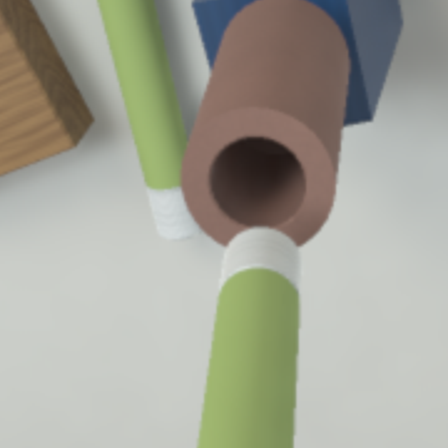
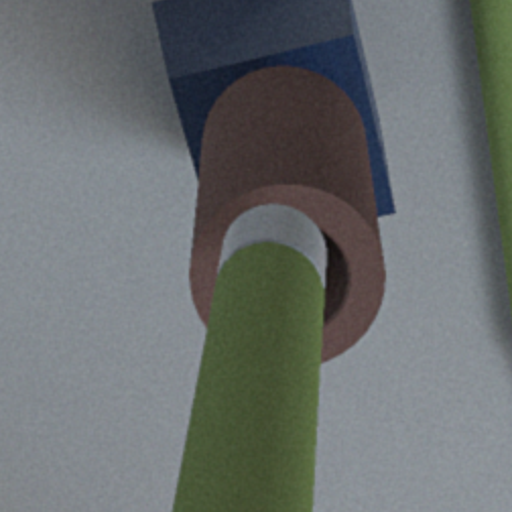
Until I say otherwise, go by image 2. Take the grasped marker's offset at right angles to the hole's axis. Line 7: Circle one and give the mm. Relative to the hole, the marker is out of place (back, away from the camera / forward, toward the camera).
Forward, toward the camera, 7 mm

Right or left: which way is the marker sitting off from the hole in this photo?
left

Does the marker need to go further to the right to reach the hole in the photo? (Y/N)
Y

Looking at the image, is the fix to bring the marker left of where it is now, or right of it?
The fix is to bring it right.

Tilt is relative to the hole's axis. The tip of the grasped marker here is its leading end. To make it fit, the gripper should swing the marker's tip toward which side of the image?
Left
